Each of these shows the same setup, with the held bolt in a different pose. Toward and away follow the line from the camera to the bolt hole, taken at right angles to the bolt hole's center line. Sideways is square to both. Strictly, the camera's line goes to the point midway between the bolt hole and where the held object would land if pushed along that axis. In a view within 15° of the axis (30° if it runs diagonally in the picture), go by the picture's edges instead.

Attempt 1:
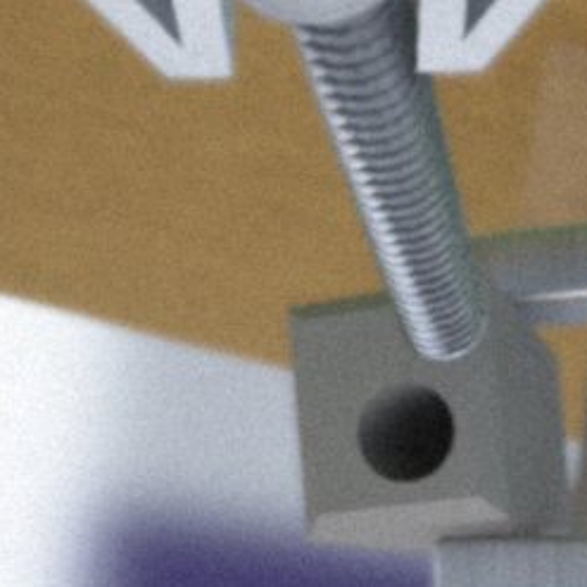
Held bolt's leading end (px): (444, 324)
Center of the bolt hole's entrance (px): (405, 432)
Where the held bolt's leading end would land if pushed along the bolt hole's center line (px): (451, 330)
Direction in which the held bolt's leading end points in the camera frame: [0.22, 0.34, 0.91]
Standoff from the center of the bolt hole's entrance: 2.7 mm

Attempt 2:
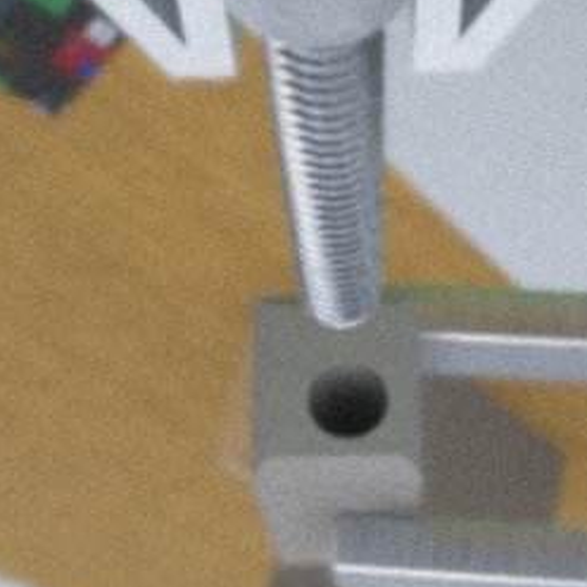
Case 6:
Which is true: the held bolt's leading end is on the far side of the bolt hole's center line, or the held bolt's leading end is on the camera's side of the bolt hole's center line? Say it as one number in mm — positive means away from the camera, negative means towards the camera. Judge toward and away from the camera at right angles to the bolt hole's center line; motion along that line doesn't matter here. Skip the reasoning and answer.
0.0
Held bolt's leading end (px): (340, 290)
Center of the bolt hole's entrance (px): (348, 400)
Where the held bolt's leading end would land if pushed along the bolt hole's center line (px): (348, 400)
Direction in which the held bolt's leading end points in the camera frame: [0.02, 0.24, 0.97]
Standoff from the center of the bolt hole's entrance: 29.4 mm

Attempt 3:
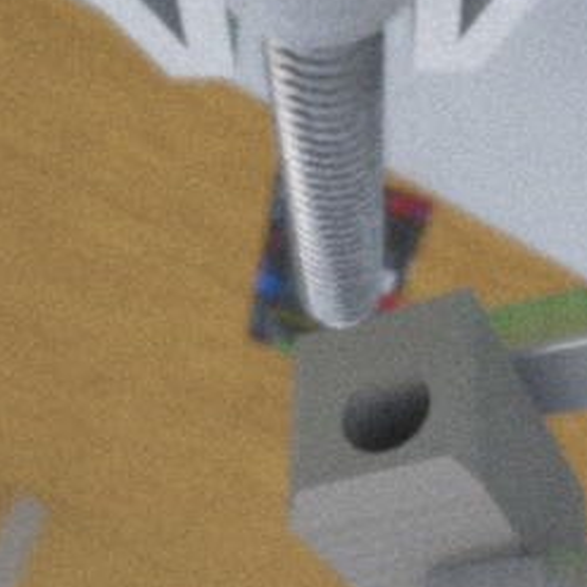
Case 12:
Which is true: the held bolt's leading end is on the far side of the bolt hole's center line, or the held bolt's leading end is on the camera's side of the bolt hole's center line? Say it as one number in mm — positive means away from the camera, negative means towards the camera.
5.7
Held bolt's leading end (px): (340, 290)
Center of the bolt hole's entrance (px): (385, 411)
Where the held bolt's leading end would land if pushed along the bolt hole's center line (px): (387, 356)
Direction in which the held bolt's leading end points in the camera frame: [0.02, 0.24, 0.97]
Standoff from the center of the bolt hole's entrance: 11.0 mm

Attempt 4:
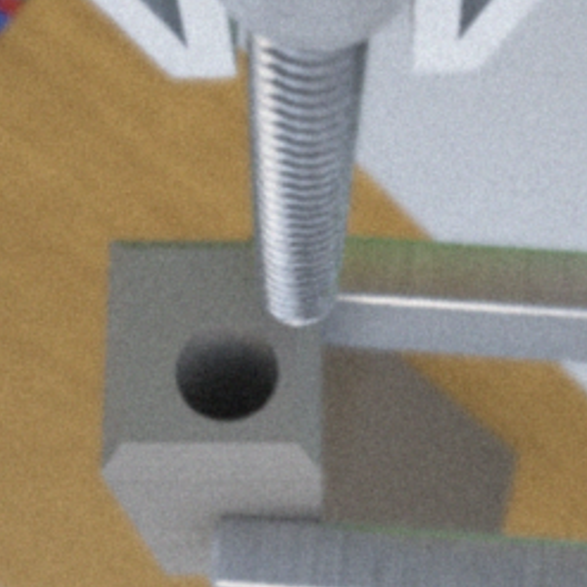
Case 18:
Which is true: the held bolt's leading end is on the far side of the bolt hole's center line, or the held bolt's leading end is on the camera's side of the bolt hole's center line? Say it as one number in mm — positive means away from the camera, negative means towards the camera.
7.4
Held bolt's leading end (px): (296, 288)
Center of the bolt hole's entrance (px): (227, 372)
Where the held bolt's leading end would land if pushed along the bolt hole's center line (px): (296, 289)
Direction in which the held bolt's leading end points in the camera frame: [-0.06, 0.23, 0.97]
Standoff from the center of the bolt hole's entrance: 0.3 mm

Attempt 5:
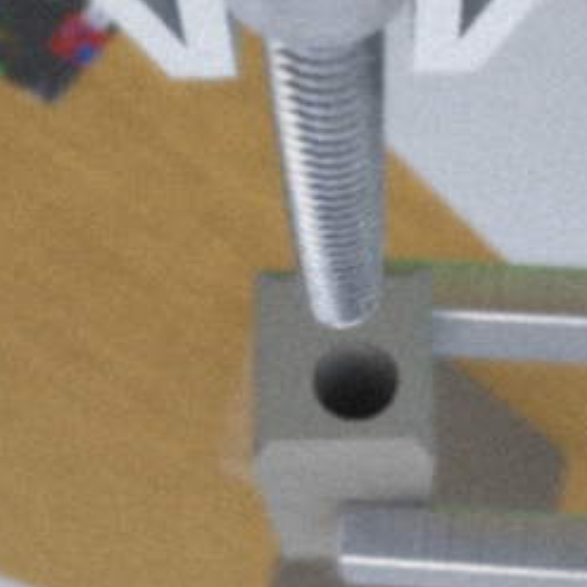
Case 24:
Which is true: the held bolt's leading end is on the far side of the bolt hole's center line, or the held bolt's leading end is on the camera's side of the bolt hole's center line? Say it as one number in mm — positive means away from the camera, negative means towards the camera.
0.9
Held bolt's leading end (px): (340, 290)
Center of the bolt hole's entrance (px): (355, 380)
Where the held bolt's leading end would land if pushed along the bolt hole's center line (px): (346, 373)
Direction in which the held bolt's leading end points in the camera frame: [0.02, 0.24, 0.97]
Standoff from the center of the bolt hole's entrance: 20.8 mm

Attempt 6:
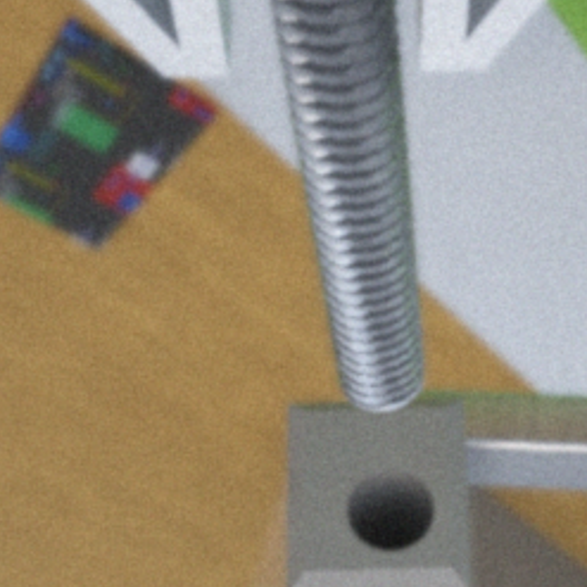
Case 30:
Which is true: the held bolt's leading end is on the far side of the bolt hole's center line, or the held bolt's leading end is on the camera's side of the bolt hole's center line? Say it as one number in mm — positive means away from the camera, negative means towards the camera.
2.7
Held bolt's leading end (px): (382, 378)
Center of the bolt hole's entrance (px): (390, 510)
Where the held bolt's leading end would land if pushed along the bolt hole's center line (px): (388, 487)
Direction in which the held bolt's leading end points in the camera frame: [0.10, 0.50, 0.86]
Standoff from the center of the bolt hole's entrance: 25.7 mm

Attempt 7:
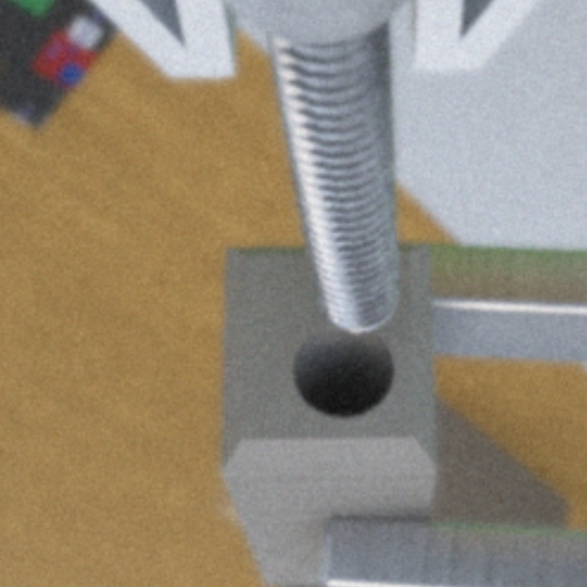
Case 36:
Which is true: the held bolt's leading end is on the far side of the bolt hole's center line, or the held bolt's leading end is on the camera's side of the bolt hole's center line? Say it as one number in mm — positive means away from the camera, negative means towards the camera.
6.3
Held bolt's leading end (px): (357, 295)
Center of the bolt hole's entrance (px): (343, 370)
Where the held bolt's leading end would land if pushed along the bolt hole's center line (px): (358, 308)
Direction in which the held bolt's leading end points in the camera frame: [0.06, 0.25, 0.97]
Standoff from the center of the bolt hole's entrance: 2.7 mm
